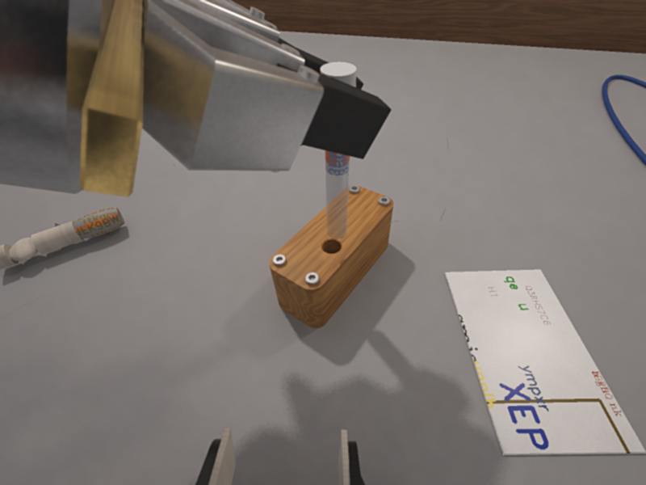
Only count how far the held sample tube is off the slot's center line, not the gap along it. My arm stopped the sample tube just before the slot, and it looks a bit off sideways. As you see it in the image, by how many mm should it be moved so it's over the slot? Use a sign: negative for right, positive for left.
+2.6 mm

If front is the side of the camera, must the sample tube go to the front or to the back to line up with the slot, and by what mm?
To the back, 4.3 mm.
